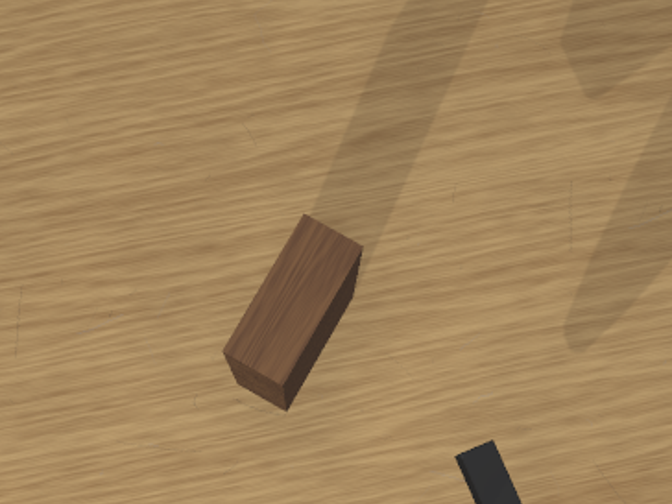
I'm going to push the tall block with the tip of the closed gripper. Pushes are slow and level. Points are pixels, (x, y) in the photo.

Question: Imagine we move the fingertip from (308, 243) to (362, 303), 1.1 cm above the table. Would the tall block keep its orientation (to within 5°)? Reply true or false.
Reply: false
